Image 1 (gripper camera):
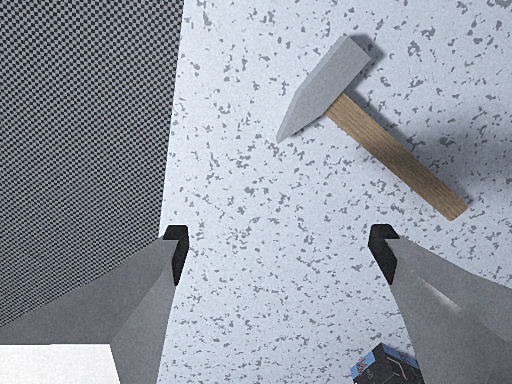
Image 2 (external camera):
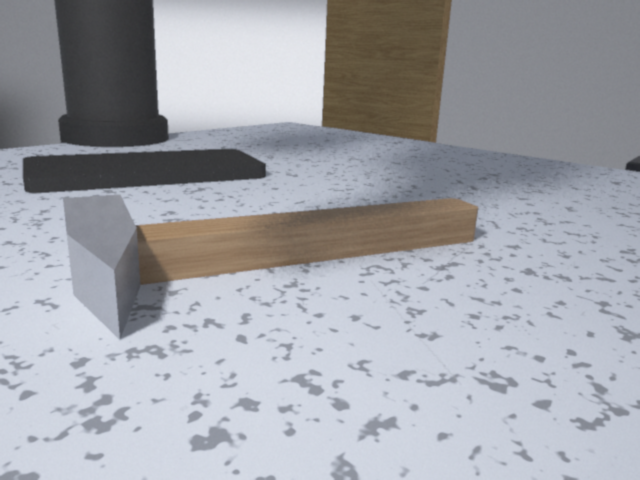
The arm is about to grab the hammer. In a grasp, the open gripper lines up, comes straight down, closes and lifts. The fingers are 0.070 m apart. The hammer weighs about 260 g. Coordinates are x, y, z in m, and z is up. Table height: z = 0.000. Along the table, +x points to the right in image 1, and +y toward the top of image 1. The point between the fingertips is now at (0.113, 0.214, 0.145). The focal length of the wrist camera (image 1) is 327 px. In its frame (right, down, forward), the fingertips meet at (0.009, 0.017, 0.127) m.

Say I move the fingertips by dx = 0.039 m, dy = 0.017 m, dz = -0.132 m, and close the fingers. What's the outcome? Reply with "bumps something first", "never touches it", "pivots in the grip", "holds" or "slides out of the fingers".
bumps something first
